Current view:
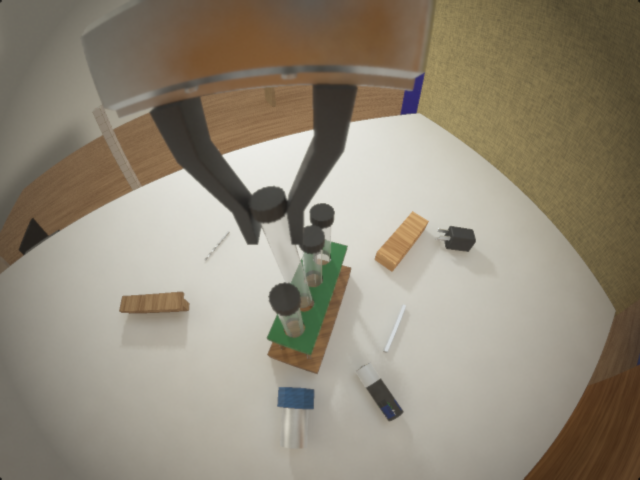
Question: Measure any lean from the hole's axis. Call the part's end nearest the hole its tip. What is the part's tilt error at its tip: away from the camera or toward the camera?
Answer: The tip is off by 4° toward the camera.

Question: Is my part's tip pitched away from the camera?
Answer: No.

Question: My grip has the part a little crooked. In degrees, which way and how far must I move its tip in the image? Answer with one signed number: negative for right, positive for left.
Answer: 6°
